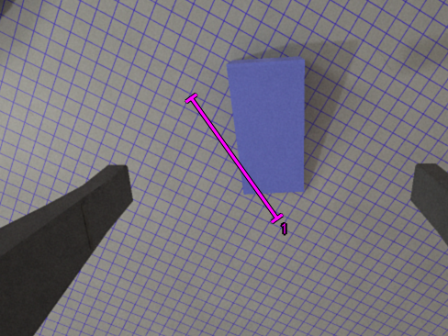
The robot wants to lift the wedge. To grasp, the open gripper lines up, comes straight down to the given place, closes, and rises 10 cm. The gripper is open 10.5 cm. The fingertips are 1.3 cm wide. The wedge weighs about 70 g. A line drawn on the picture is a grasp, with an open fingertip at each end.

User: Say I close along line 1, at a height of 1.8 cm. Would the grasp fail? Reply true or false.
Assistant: true
